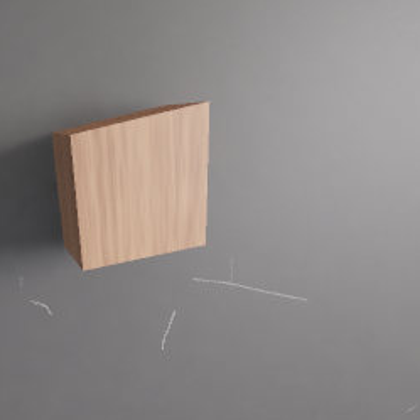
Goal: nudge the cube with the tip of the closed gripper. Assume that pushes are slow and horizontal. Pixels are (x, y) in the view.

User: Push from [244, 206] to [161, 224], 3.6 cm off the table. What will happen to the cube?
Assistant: It slides, and turns clockwise by about 25° (seen from above).
